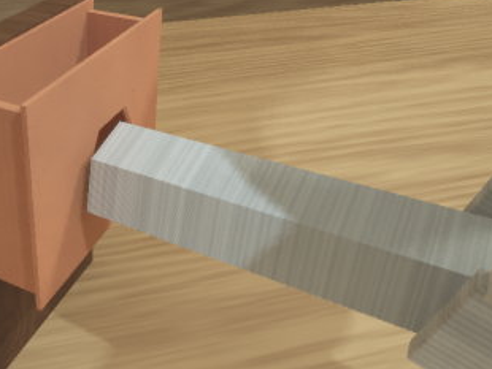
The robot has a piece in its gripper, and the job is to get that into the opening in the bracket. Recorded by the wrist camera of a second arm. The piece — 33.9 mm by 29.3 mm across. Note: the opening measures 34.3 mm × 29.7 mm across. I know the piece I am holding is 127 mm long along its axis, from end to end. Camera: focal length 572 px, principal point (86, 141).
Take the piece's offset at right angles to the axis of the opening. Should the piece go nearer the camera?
No

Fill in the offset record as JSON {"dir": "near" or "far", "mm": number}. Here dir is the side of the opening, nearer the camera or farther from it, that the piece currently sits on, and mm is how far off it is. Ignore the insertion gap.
{"dir": "near", "mm": 5.8}

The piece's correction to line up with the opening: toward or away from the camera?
Away

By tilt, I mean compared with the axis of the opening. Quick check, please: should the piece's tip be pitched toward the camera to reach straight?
Yes

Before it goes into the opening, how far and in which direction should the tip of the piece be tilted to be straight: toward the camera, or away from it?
5° toward the camera

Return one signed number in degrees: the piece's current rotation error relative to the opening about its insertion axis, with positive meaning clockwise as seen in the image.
-17

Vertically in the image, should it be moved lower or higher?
Higher
